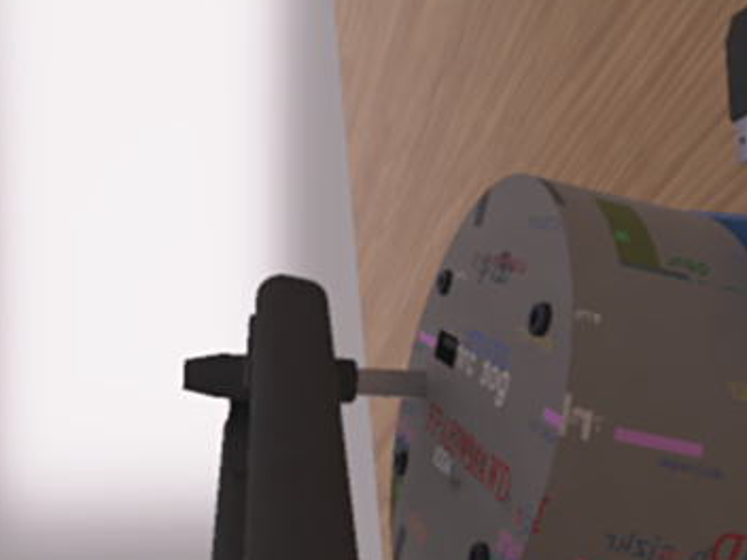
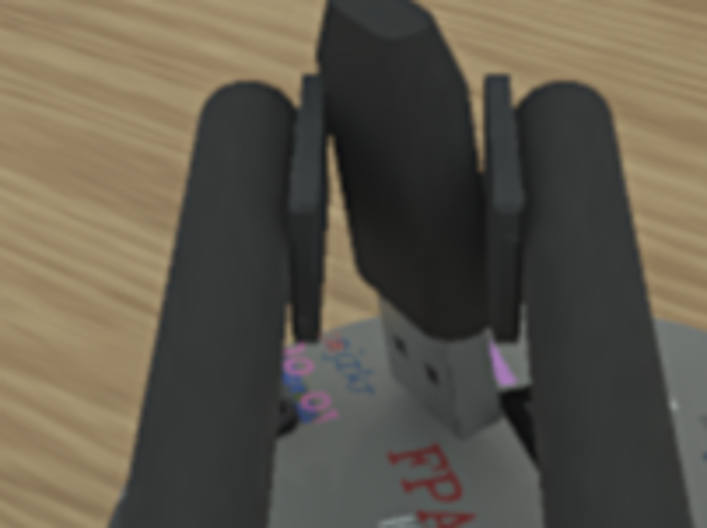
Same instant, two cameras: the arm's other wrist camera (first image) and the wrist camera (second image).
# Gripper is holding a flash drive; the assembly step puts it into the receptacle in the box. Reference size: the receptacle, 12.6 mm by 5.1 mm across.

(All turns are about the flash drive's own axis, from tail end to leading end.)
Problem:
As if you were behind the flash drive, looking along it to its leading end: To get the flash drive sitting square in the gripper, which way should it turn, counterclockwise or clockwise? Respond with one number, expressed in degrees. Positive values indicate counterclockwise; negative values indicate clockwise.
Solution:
-32
